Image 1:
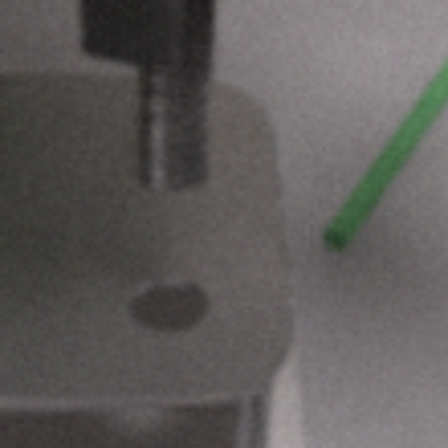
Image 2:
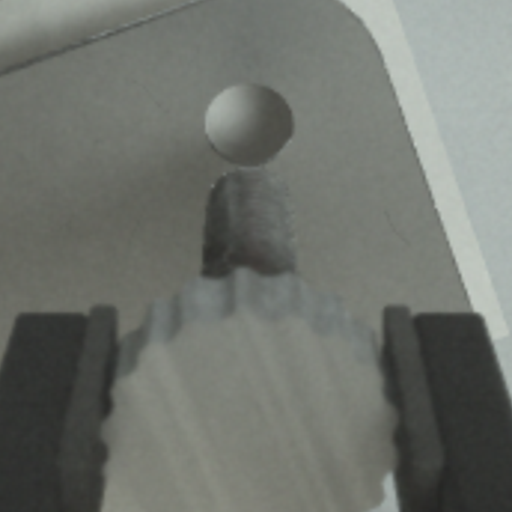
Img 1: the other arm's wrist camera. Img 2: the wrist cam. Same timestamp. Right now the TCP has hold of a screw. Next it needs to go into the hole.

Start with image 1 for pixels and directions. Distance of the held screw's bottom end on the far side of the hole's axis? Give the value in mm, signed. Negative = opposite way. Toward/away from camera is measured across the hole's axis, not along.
0.0
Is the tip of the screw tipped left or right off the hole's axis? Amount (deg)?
0°
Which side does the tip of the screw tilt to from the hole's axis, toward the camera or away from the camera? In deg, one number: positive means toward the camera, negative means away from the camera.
0
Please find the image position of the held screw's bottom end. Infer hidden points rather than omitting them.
(172, 173)
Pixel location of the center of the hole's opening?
(169, 304)
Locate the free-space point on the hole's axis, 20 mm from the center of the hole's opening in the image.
(172, 200)
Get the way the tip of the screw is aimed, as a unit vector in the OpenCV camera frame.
[-0.06, 0.77, 0.64]
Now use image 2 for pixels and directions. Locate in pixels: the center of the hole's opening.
(249, 125)
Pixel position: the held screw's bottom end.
(249, 205)
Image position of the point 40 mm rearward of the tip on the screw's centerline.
(250, 402)
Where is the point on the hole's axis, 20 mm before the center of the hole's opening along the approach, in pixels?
(249, 188)
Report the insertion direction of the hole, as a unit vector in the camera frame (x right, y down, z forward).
[0.00, -0.36, 0.93]
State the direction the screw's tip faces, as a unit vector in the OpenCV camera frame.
[0.00, -0.36, 0.93]
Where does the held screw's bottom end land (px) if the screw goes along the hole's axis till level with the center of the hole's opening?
(249, 125)
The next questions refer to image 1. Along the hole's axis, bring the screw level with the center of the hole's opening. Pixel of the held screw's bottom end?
(168, 304)
